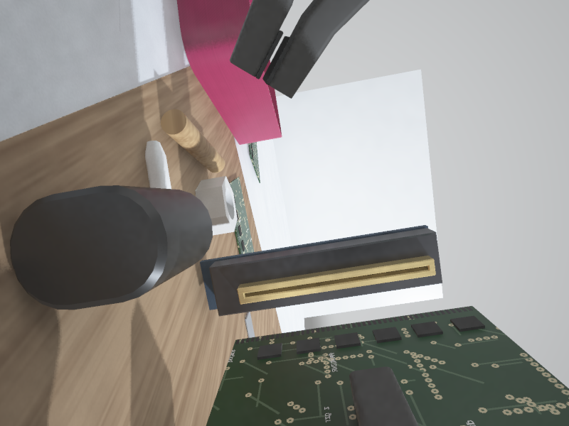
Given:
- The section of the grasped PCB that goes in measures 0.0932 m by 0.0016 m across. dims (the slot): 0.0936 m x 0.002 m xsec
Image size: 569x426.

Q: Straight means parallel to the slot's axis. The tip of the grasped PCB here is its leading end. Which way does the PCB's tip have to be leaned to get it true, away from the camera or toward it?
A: Away

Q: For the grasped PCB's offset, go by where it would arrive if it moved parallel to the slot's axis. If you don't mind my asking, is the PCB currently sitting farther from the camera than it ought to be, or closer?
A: farther

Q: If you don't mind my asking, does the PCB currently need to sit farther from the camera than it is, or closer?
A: closer

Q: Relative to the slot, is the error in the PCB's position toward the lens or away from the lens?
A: Away from the lens

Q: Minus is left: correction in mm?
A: -1.4 mm

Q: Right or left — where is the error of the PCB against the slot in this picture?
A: Right

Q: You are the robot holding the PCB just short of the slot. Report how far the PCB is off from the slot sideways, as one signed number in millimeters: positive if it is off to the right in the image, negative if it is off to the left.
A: +1.4 mm
